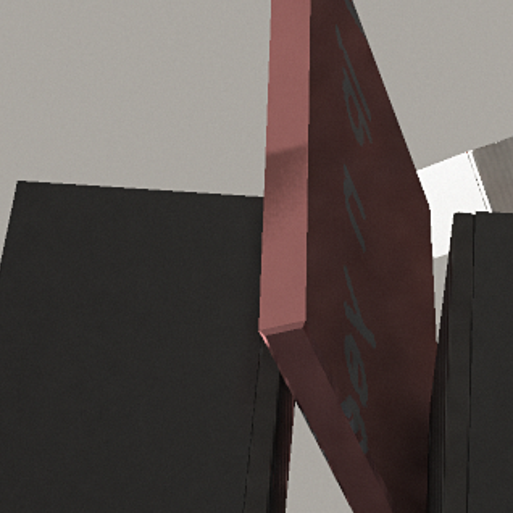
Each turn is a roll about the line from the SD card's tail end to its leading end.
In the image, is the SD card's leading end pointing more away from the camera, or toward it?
Away

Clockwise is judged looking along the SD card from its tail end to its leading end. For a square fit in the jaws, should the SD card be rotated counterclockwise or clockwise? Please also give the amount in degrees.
Clockwise, 19°

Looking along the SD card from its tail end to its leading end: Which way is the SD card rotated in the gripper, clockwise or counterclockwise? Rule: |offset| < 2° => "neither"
Counterclockwise
